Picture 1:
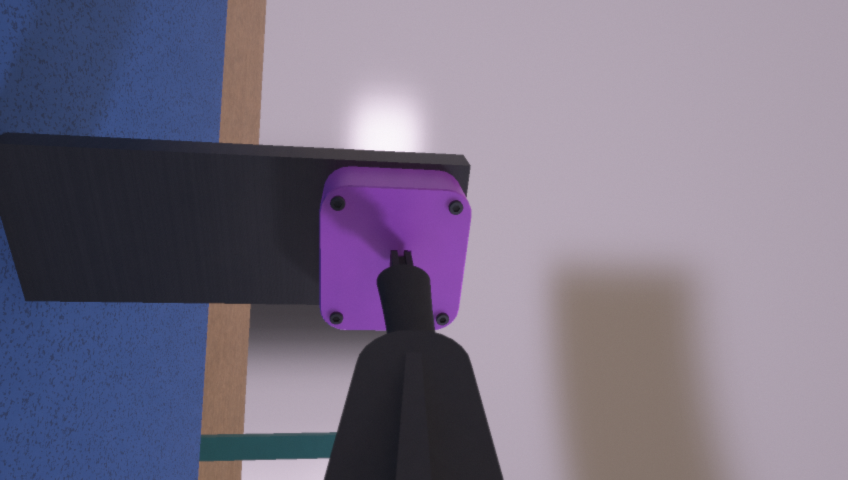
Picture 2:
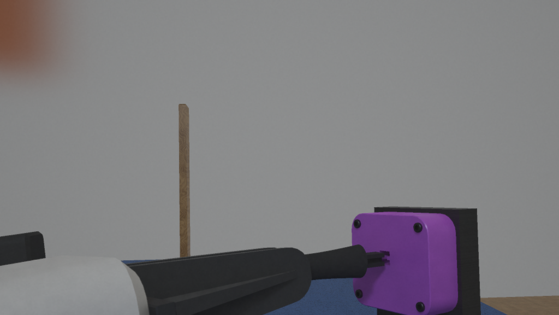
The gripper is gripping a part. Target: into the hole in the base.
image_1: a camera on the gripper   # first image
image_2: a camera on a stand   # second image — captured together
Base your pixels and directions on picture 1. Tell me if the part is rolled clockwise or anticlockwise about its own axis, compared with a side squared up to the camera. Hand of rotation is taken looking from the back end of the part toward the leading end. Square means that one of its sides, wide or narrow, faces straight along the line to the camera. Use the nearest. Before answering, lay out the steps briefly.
Across its leading end, its midline runs from (390, 259) to (409, 260)
Square to the camera, that would run from (390, 261) to (409, 258)
So it's rolled about 13° clockwise
Answer: Clockwise
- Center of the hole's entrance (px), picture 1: (400, 259)
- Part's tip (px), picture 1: (400, 259)
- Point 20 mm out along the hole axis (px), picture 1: (405, 292)
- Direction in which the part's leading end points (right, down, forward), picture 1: [-0.09, -0.42, 0.90]
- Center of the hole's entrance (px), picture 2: (384, 257)
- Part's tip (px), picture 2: (380, 258)
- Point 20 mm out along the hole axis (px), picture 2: (354, 261)
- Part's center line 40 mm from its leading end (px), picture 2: (315, 266)
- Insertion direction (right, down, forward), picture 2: [0.82, 0.02, 0.57]
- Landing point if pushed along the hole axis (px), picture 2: (383, 258)
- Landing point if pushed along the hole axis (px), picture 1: (399, 256)
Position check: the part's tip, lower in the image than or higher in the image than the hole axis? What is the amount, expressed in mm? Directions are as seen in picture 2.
Lower, 0.1 mm
